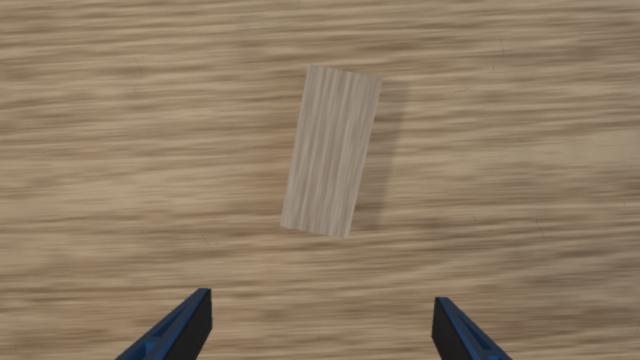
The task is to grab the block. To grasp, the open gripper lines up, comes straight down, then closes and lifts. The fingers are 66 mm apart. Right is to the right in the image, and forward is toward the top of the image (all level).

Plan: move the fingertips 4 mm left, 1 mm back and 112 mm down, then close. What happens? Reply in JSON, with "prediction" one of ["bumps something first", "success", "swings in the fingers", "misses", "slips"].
{"prediction": "success"}

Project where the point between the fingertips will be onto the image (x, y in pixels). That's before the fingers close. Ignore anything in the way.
[319, 211]

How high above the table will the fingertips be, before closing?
13 mm

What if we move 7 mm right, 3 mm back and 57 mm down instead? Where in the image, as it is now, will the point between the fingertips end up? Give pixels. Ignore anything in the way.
[339, 249]

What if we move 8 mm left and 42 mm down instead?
[304, 256]
